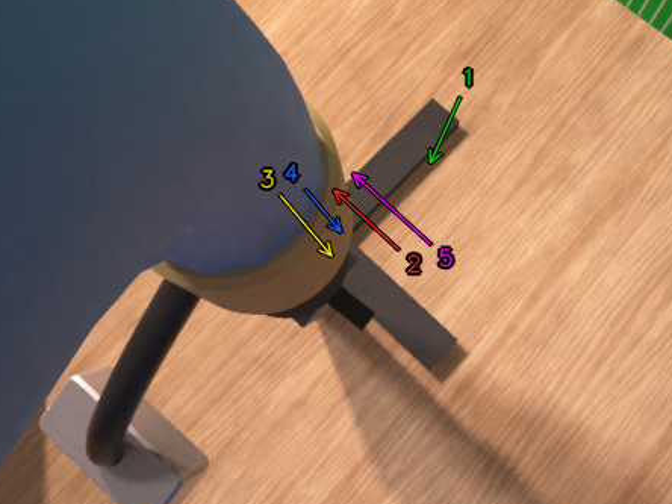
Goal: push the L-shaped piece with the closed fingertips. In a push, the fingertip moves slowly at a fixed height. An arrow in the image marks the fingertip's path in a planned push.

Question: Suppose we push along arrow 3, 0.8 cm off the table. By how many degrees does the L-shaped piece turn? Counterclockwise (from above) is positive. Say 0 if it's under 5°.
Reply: 18
